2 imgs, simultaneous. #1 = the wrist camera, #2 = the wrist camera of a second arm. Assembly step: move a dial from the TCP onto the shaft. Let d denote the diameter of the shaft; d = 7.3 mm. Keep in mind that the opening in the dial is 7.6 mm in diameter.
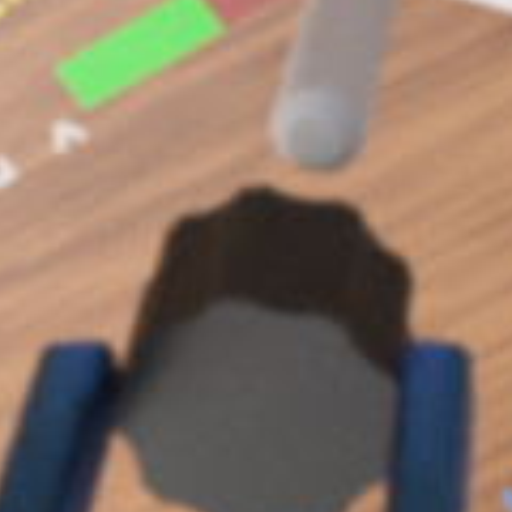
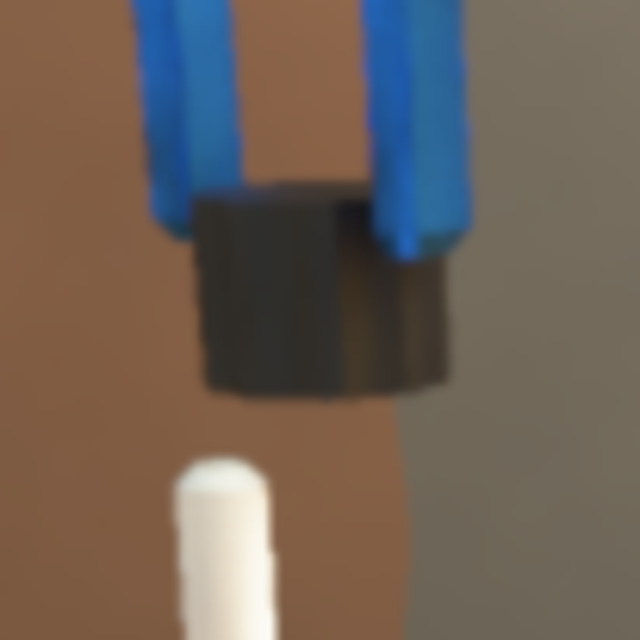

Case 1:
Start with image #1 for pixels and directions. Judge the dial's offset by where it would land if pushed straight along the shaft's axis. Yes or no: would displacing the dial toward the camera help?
Yes
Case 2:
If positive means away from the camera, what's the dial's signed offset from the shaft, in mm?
+11.0 mm
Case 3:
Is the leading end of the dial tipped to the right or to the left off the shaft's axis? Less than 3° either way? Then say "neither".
neither
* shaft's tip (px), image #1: [315, 141]
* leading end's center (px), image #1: [282, 300]
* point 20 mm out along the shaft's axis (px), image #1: [277, 284]
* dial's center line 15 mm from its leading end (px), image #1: [259, 415]
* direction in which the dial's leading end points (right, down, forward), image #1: [0.00, -0.55, 0.83]
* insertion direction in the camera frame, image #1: [0.03, -0.55, 0.83]
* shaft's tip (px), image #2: [219, 465]
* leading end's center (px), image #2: [328, 384]
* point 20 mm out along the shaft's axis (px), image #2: [205, 219]
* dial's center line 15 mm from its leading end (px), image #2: [316, 202]
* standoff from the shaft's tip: 5.6 mm
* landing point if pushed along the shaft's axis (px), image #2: [331, 450]
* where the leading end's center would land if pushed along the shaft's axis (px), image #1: [292, 260]
